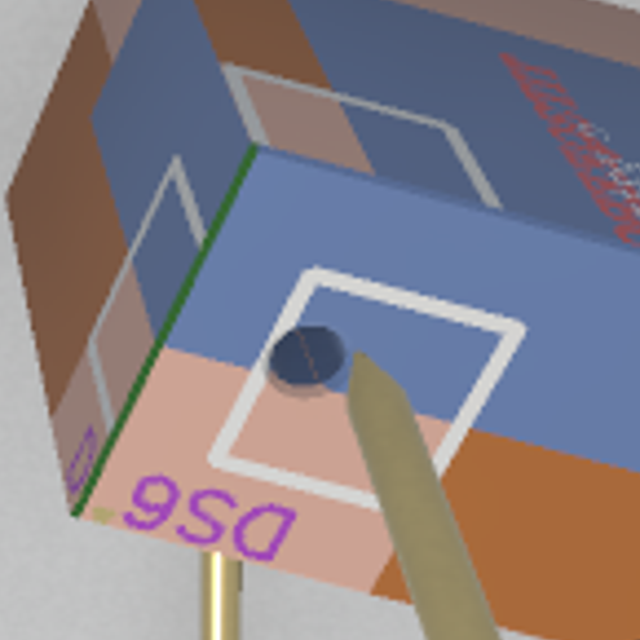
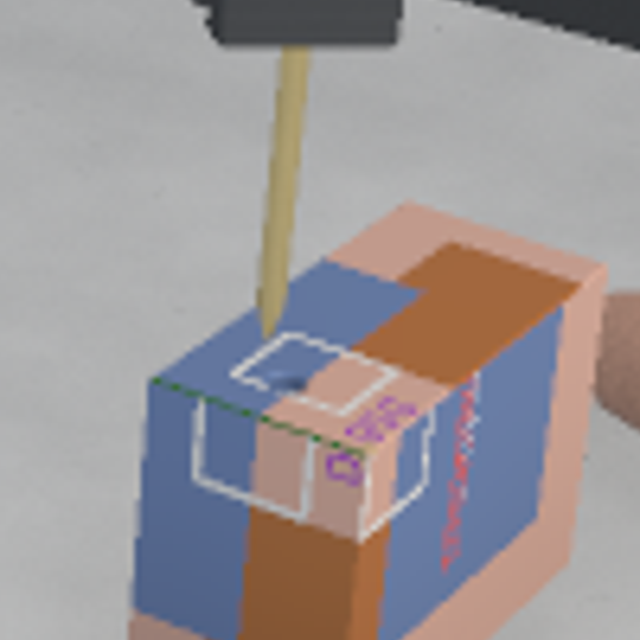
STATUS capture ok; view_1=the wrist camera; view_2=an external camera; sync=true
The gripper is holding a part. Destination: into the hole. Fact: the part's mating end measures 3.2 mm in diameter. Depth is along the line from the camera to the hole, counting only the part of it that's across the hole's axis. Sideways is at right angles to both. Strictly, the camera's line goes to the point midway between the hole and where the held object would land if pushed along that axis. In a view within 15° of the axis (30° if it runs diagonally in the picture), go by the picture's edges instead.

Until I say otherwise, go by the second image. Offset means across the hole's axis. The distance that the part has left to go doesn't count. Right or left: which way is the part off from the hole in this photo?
It's off to the left.
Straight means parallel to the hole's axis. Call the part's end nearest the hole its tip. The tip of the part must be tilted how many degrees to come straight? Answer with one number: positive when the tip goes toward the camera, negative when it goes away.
+2°
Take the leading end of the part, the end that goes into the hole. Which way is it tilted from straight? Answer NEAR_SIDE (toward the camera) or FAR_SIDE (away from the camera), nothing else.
FAR_SIDE
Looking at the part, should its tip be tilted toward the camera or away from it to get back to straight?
toward
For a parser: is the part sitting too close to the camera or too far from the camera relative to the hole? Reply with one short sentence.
It is too far from the camera.
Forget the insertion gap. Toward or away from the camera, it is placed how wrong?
Too far away from the camera
